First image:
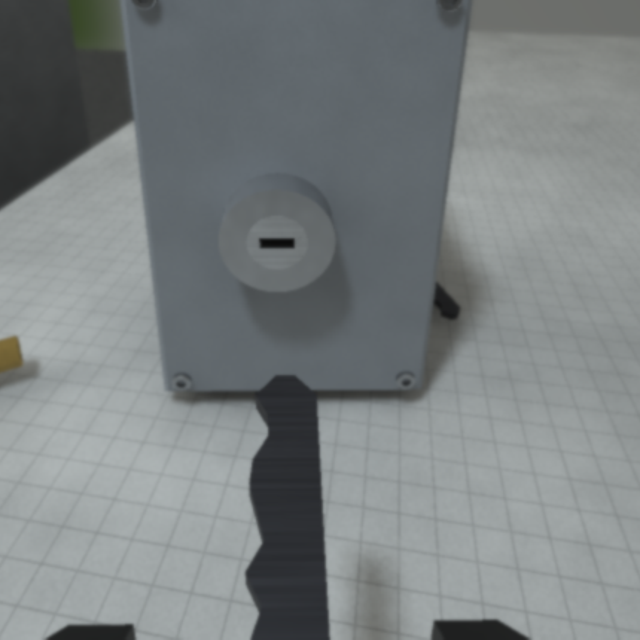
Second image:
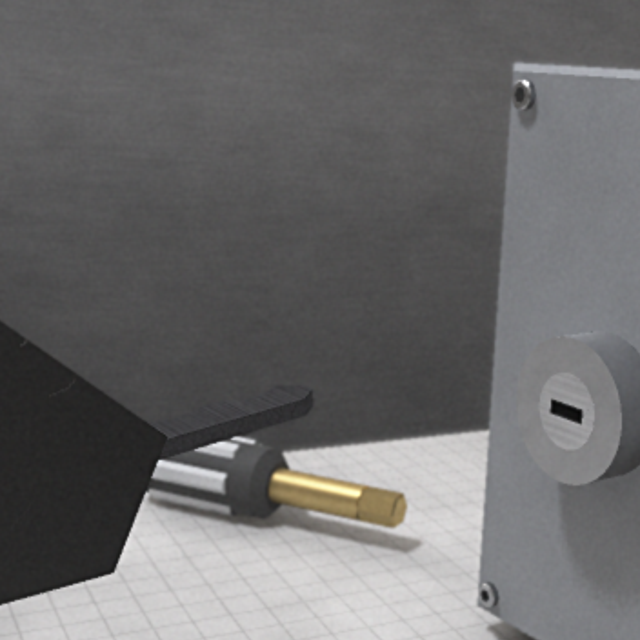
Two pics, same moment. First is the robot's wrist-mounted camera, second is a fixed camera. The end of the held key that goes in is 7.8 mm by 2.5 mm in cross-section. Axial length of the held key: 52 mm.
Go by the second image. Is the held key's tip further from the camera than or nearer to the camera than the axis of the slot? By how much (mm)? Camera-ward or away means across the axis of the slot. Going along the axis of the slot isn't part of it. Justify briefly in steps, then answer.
The second image: leading end at (308, 395), slot at (566, 411)
The first image: leading end at (285, 381), slot at (277, 243)
Let g be the gap along the axis, d the offset away from the second image's camera, and s the offset downward in the second image
s ≈ -9.3 mm
In the second image it looks 35.4 mm out along the axis: 0.72 g + 0.69 d + 0.02 s = 35.4
In the first image it looks 1.5 mm across the axis (right is positive): -0.93 d + 0.37 s = 1.5
Solving: g = 54.5 mm, d = -5.3 mm
=> Nearer, 5.3 mm
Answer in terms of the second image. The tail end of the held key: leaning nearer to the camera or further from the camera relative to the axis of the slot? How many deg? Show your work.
Leading end at (308, 395)
20 mm back along its center line: (178, 432)
If it were straight, that would be at (177, 414)
The difference has a component of 3.2 px further from the camera
At about 3.31 px/mm, that's 3.2 / 3.31 = 1.0 mm
Its tail end leans asin(1.0 / 20) = 3° that way, so its leading end points nearer to the camera
=> Further, 3°
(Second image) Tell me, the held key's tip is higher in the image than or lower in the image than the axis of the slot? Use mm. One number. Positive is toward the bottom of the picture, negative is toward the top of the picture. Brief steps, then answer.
Leading end at (308, 395), slot at (566, 411)
Gap along the axis ≈ 54.2 mm
Pushed straight in, it lands at (579, 355)
Its miss has a component of 53.4 px toward the top of the picture
Scale that way ≈ 5.77 px/mm
Offset = 53.4 / 5.77 = 9.3 mm
=> -9.3
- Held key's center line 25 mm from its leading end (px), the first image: (284, 607)
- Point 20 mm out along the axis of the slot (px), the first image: (275, 294)
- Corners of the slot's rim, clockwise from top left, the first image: (259, 237), (294, 237), (294, 248), (259, 248)
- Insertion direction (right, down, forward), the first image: [-0.02, -0.41, 0.91]
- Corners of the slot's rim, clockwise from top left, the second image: (551, 398), (583, 409), (581, 424), (550, 413)
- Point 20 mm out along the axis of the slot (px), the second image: (479, 427)
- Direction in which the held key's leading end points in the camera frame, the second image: [0.76, -0.29, 0.59]
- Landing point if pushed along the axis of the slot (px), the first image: (285, 200)
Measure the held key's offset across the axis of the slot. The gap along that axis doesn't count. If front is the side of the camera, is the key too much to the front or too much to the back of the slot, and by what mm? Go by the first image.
Too much to the front, 10.6 mm.
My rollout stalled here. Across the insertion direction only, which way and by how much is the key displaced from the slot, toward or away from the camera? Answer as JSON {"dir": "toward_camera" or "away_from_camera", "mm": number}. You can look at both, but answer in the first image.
{"dir": "toward_camera", "mm": 10.6}
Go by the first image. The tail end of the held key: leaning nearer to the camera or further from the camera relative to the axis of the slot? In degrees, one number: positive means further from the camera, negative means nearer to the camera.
7
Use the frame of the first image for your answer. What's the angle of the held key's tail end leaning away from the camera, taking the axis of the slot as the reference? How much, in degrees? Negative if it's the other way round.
7
